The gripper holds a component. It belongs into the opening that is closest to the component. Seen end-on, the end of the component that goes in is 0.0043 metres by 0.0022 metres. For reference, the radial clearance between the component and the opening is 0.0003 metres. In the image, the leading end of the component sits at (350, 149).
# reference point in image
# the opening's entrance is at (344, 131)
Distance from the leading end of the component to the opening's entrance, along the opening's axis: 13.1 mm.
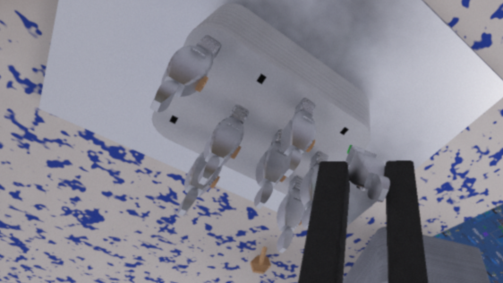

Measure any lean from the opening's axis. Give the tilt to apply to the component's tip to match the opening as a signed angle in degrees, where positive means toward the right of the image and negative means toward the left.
+10°
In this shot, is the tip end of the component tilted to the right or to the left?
It's tilted to the left.
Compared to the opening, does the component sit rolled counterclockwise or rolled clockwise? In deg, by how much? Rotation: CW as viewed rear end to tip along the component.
Hard to tell from this view: somewhere between 9 deg clockwise and 26 deg counterclockwise. I'd look again from closer, or from another side.
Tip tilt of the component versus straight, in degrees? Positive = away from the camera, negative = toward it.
+25°
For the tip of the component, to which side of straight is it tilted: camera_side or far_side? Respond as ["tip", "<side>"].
["tip", "far_side"]
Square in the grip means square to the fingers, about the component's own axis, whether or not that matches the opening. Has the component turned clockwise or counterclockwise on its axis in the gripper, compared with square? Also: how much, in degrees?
Hard to tell from this view: somewhere between 34 deg clockwise and 1 deg counterclockwise. I'd look again from closer, or from another side.
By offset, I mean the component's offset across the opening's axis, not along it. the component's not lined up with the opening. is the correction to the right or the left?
to the left
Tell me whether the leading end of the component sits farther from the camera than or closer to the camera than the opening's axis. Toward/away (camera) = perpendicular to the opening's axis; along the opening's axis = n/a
farther
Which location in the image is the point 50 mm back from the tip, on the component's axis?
(375, 184)
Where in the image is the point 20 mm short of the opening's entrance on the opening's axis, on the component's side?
(342, 155)
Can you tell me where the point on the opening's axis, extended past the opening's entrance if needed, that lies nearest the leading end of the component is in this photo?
(343, 146)
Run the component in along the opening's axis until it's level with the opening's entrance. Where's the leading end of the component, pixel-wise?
(351, 133)
